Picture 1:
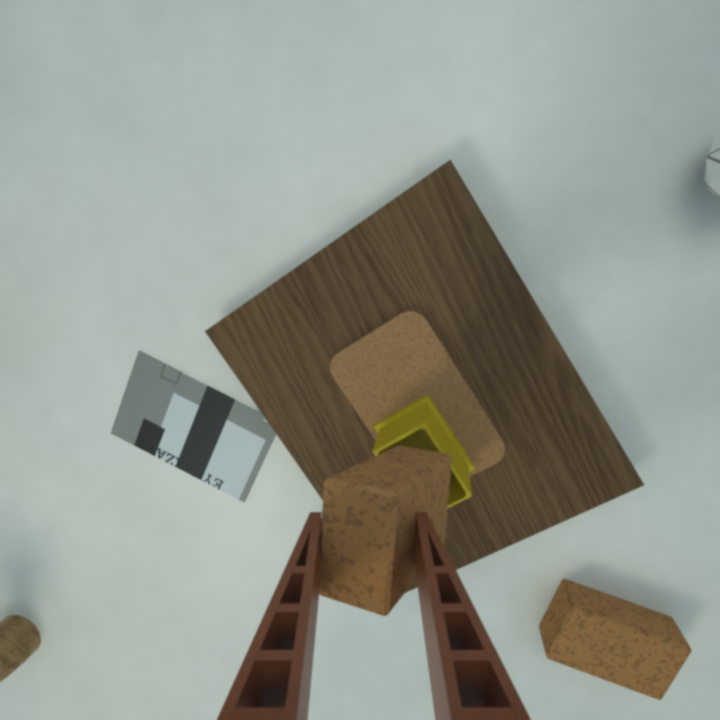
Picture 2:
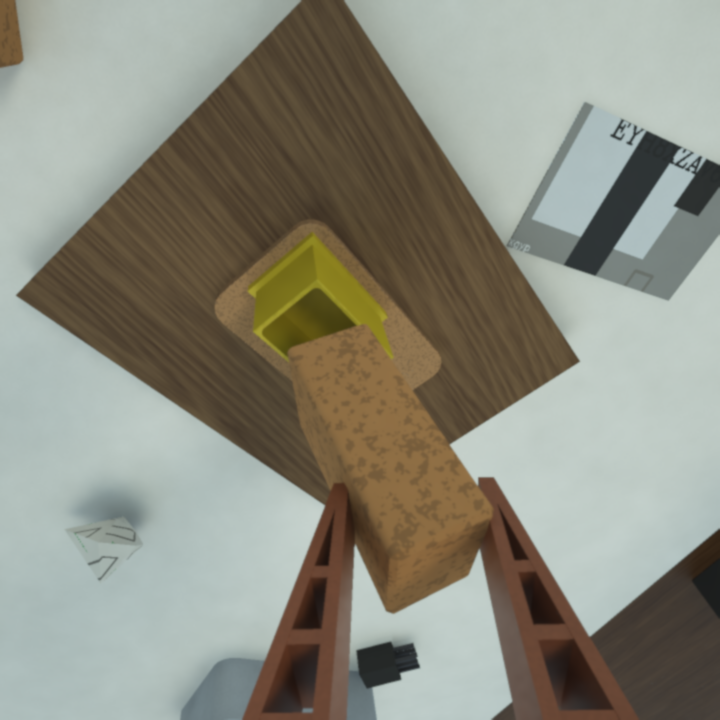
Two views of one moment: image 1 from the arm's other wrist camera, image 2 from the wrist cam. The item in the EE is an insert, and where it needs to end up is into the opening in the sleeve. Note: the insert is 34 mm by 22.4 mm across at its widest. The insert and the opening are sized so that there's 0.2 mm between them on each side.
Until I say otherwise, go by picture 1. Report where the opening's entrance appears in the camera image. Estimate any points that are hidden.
(421, 474)

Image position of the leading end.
(420, 493)

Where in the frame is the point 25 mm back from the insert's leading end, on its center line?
(397, 512)

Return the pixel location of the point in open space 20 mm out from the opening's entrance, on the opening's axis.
(419, 499)

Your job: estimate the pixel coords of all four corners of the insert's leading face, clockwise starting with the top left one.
(398, 447), (449, 456), (442, 540), (392, 528)

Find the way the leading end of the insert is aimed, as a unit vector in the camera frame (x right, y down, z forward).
[0.42, -0.01, 0.91]

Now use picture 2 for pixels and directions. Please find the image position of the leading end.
(330, 375)

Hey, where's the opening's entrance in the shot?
(326, 345)

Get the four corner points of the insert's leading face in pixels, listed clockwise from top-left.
(290, 347), (362, 323), (363, 398), (302, 421)

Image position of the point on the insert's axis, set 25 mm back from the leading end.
(368, 444)

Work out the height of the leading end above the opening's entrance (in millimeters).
15.6

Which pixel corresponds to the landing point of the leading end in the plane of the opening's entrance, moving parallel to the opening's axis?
(326, 345)

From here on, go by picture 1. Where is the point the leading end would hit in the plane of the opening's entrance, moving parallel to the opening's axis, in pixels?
(421, 474)

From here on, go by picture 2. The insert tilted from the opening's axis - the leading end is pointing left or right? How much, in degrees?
16° left

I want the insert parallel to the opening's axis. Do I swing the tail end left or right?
Left

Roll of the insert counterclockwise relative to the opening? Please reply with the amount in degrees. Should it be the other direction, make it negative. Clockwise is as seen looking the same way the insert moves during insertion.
-34

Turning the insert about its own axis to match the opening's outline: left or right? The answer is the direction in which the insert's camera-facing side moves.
Left

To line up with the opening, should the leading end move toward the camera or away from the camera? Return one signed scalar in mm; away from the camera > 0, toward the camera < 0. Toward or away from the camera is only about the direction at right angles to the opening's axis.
0.0

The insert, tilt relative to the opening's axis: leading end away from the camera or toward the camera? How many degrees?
13° toward

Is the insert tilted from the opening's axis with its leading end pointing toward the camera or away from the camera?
Toward
